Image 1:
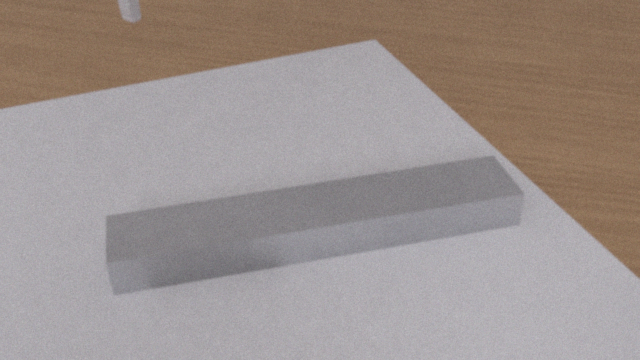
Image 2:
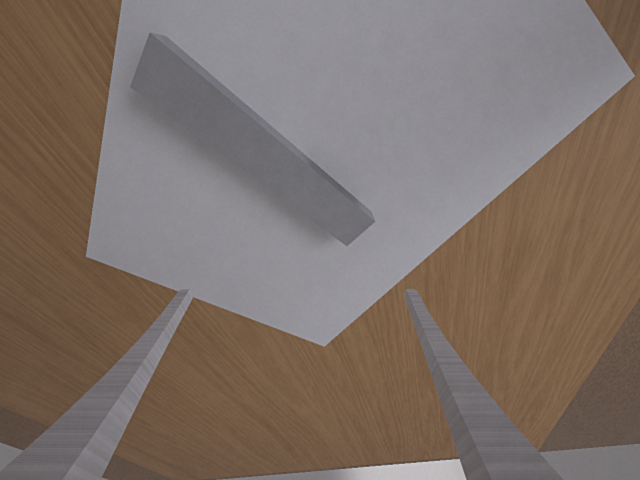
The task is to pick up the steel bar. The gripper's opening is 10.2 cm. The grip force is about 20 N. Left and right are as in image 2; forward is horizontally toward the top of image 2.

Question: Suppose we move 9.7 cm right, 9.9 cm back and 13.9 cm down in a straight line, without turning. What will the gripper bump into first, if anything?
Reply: Nothing
